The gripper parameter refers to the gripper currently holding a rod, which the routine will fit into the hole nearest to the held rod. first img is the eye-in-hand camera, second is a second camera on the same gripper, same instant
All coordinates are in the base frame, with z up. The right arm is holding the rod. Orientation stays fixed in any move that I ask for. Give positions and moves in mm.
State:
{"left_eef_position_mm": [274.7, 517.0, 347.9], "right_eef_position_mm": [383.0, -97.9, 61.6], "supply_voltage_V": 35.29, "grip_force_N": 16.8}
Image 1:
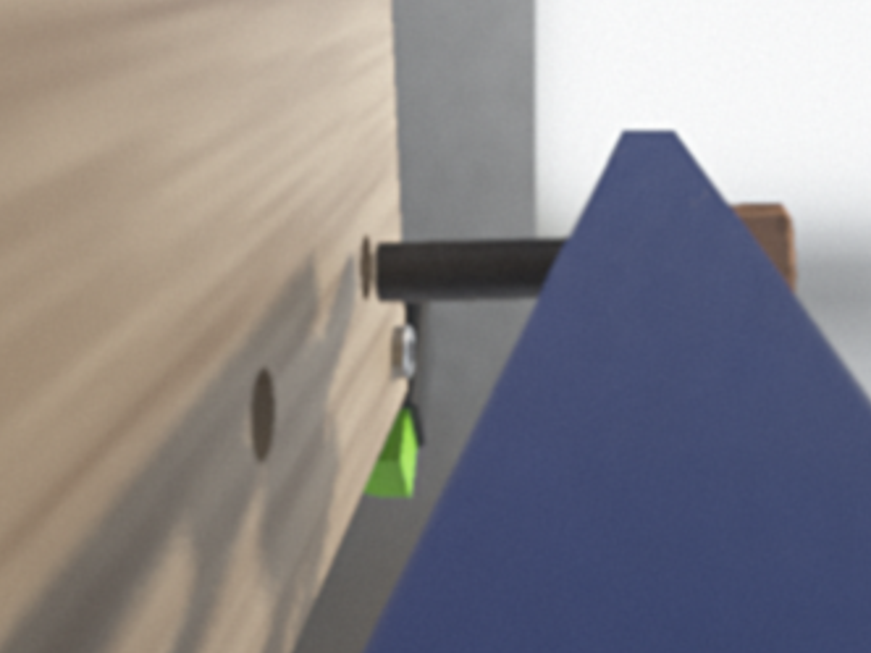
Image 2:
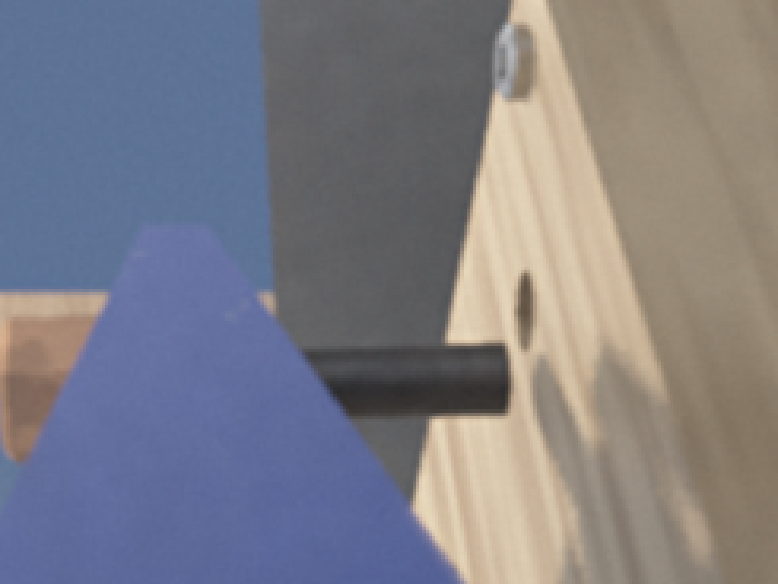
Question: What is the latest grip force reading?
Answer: 16.8 N
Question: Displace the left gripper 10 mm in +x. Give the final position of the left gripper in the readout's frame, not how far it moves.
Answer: [284.7, 517.0, 347.9]
